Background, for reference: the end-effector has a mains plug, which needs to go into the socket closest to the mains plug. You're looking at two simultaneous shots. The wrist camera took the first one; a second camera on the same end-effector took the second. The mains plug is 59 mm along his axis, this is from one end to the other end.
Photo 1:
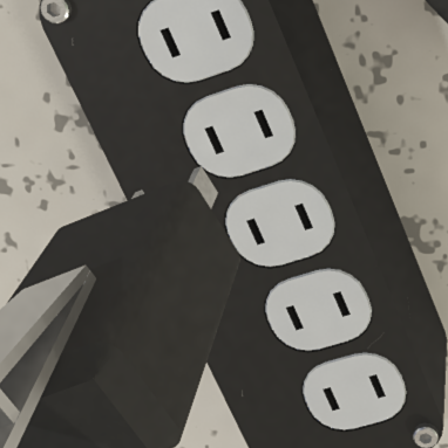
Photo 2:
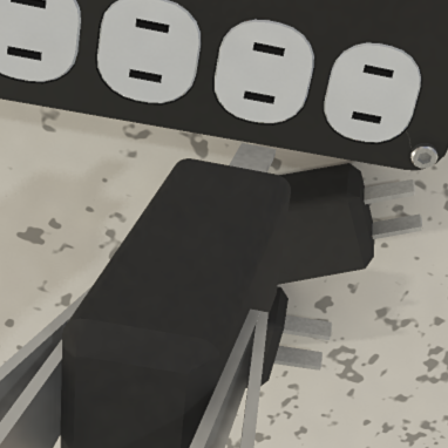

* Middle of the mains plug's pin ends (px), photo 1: [177, 191]
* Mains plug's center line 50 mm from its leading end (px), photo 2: [154, 376]
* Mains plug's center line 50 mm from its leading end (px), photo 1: [76, 390]
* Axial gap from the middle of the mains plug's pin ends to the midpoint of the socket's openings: 40.7 mm
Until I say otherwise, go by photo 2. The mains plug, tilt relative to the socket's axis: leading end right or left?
Right
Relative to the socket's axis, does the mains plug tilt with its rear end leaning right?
No
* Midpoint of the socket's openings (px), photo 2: [264, 73]
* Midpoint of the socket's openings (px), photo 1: [238, 132]
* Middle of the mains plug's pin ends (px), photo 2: [255, 177]
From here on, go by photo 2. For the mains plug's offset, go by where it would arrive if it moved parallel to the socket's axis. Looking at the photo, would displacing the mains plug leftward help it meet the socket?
Yes
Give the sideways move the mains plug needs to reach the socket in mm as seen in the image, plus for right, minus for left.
-3.7 mm
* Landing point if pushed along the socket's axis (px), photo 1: [234, 117]
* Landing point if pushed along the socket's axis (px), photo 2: [279, 78]
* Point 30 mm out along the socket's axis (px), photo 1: [200, 185]
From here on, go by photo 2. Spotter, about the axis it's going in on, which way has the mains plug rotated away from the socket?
Counterclockwise
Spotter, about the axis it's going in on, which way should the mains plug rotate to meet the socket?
Clockwise
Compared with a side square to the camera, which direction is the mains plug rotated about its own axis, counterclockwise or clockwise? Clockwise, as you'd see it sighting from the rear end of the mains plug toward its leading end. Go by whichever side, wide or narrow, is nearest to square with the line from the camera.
Counterclockwise
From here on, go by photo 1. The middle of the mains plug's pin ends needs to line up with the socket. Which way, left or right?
Right
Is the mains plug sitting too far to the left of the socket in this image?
Yes
